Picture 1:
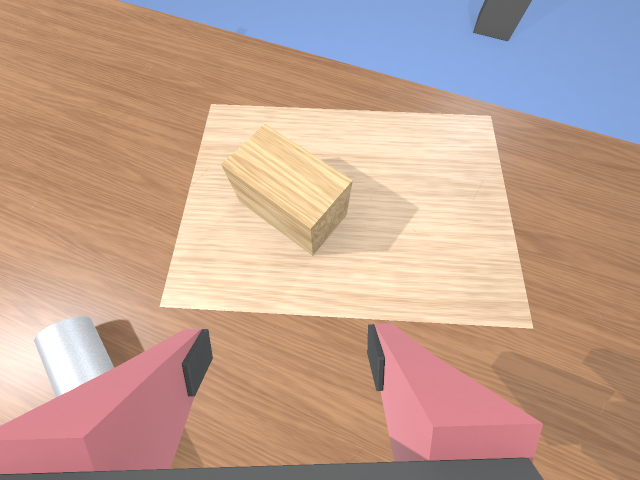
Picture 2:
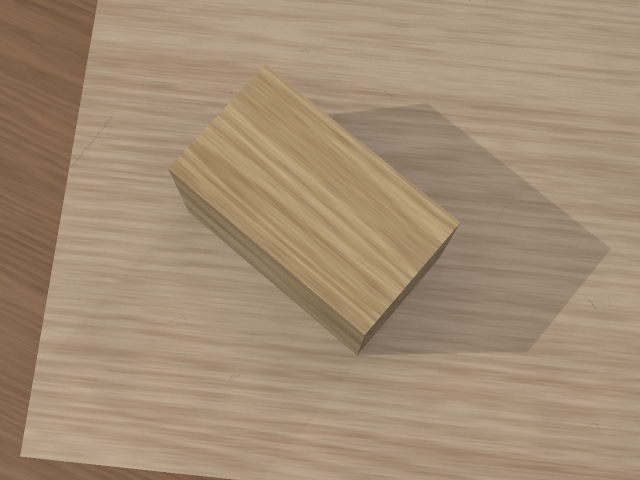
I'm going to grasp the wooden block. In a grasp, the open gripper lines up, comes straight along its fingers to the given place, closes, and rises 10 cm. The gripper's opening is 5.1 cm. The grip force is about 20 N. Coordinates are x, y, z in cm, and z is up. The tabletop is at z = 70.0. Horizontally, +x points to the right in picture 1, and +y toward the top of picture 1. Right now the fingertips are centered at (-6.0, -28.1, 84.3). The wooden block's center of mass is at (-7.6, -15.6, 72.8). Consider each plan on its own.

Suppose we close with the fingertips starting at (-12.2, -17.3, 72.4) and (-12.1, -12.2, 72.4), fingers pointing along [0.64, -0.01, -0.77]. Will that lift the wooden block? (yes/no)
no

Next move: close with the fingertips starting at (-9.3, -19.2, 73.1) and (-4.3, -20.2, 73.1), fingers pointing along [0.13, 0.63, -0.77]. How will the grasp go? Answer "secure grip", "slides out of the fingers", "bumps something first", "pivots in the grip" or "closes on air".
slides out of the fingers

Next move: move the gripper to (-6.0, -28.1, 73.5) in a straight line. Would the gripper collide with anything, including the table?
No.
